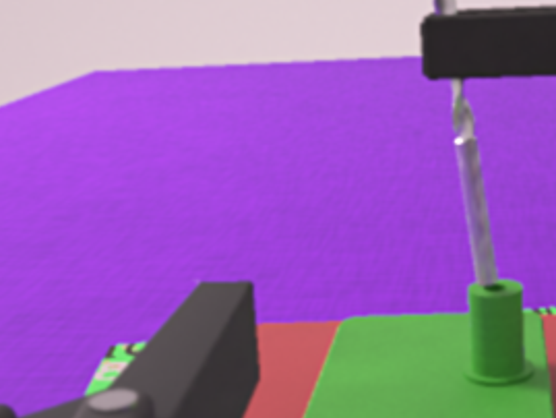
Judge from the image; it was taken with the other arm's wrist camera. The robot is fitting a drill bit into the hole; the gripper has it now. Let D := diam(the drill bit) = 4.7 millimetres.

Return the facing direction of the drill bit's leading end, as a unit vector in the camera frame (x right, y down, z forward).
[0.16, 0.95, 0.28]
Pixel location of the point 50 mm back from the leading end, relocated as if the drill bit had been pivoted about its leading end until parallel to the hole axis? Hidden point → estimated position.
[478, 47]
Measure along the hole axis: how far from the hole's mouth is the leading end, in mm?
2 mm
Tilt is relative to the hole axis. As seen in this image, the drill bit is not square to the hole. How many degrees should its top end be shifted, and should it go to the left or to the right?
6.1 degrees, to the right
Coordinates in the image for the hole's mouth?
[495, 287]
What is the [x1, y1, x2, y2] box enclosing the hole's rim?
[483, 283, 507, 291]
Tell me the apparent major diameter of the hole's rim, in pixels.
24 px
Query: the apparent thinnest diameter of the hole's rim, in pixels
8 px
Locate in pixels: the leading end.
[487, 283]
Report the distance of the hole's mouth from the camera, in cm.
23.2 cm
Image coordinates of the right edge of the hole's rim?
[507, 287]
